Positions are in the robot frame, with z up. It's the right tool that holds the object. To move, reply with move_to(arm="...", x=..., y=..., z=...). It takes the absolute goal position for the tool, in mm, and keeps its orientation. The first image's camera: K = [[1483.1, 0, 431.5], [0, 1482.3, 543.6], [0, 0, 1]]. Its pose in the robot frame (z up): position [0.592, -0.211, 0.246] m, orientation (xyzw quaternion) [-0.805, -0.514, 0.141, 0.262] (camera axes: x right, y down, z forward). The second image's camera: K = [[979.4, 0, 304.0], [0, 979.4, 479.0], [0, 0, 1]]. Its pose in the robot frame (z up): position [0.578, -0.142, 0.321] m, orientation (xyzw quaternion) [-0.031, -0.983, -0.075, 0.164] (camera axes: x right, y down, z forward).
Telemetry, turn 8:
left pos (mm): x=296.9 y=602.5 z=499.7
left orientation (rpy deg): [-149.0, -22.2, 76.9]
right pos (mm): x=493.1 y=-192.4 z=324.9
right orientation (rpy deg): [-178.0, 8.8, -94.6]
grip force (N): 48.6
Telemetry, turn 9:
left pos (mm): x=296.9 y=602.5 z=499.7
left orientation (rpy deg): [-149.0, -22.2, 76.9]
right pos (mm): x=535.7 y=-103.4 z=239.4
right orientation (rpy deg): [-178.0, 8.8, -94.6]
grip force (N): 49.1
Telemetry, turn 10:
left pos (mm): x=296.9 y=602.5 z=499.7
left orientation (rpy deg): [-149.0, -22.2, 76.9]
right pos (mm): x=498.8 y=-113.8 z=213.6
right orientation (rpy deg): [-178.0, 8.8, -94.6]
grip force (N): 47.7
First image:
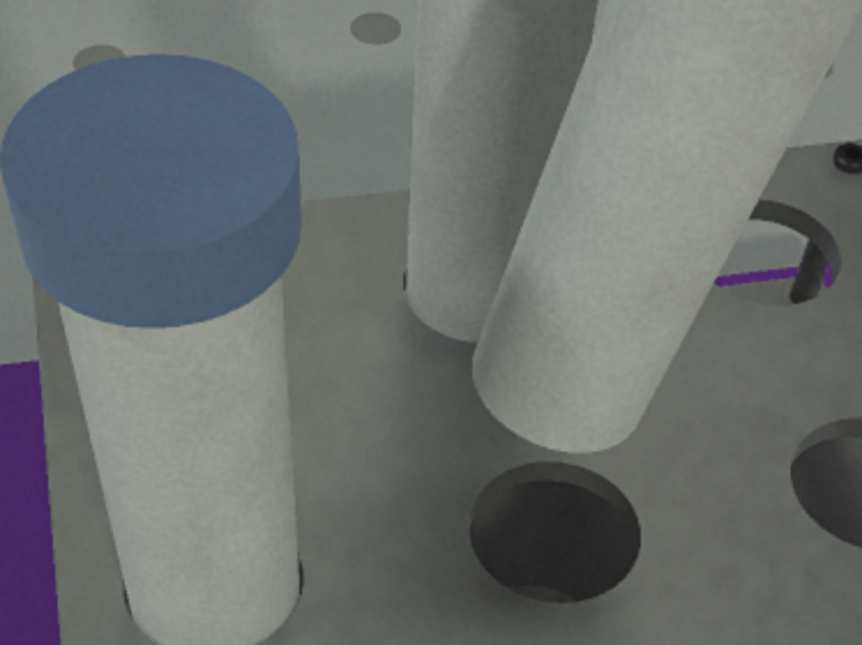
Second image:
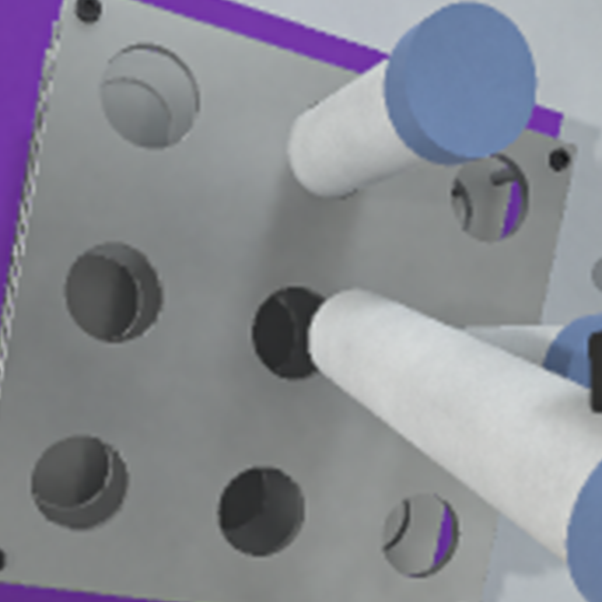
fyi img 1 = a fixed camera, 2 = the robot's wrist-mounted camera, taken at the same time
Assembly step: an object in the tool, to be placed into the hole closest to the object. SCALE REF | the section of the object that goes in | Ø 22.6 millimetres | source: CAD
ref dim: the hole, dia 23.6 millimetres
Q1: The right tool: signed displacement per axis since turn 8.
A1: x=5.7 y=78.6 z=-111.3
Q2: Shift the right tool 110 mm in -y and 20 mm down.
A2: move_to(arm="right", x=498.8, y=-223.8, z=193.6)
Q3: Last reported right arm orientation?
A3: [-178.0, 8.8, -94.6]
